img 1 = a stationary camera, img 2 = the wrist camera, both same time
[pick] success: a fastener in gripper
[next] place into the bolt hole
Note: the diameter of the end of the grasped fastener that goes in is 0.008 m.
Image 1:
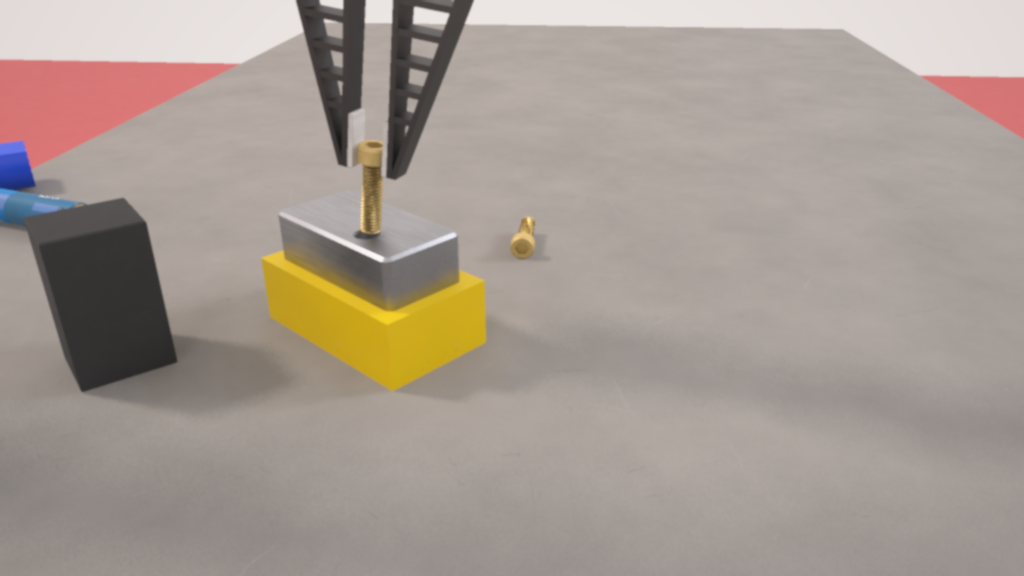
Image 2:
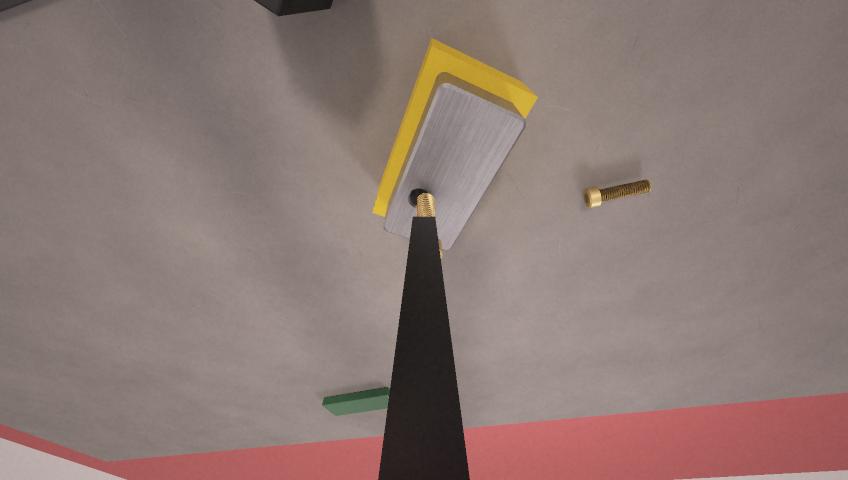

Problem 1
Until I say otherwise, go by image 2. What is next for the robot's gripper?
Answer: Swing the fastener's tail end 7 deg toward the viewer, pivoting on its tip. Shift the fastener 2.9 mm to the left. Then push it straight in.
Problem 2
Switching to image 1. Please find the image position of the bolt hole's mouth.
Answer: [366, 234]
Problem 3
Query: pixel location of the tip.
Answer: [370, 229]
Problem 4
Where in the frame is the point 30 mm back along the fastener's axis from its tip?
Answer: [373, 156]
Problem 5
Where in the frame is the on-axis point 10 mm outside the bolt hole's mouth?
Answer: [364, 209]
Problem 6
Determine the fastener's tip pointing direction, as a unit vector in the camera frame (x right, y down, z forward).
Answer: [-0.12, 0.87, 0.48]
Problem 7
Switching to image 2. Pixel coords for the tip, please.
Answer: [425, 199]
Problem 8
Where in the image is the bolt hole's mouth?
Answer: [419, 198]
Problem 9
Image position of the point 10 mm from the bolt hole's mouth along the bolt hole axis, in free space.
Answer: [418, 210]
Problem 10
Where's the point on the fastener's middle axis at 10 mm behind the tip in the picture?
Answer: [425, 214]
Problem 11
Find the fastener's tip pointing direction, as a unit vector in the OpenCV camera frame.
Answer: [0.00, -0.72, 0.69]
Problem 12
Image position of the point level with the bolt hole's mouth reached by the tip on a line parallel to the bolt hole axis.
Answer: [425, 198]
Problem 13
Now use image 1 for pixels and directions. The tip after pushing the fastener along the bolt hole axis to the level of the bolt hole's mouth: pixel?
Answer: [370, 231]
